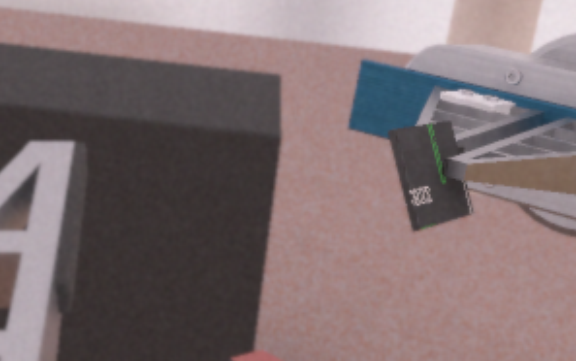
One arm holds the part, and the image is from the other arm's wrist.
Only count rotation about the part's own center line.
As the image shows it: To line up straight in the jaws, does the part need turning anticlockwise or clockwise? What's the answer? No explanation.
clockwise
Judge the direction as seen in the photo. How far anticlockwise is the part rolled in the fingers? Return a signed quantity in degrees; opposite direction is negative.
28
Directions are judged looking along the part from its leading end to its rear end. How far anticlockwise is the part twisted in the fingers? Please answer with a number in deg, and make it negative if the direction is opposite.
28
